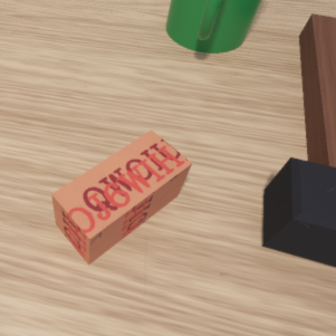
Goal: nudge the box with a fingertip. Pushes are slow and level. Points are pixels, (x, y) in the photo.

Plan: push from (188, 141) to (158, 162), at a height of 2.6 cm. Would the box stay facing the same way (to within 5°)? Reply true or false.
true
